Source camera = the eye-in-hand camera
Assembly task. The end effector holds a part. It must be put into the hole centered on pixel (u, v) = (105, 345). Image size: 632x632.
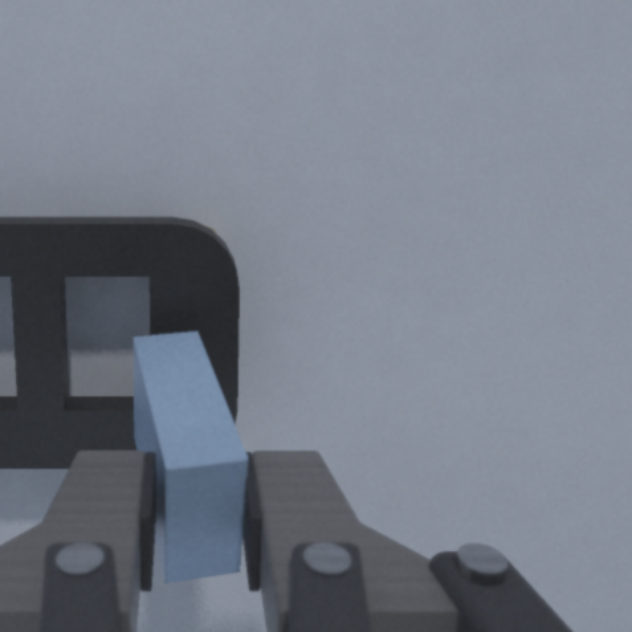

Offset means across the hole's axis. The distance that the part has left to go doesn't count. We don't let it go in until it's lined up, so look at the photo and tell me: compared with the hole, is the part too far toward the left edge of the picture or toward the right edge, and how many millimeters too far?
Toward the right edge, 10.6 mm
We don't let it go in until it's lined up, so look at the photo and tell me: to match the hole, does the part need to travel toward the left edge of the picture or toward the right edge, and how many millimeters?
Toward the left edge, 10.6 mm
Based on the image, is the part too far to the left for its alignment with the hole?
No
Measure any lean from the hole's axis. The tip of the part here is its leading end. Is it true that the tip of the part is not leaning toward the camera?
No
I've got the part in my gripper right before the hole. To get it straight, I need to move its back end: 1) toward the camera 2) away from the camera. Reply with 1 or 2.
1
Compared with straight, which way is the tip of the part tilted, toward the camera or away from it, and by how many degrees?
Toward the camera, 9°
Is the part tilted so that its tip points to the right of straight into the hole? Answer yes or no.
no
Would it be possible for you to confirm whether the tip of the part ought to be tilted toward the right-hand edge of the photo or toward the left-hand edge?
It ought to be tilted toward the right-hand edge.
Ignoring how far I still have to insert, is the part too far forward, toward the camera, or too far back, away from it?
It's too far back.
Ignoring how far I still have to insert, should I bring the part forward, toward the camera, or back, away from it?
I should bring it forward.
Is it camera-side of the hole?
No.
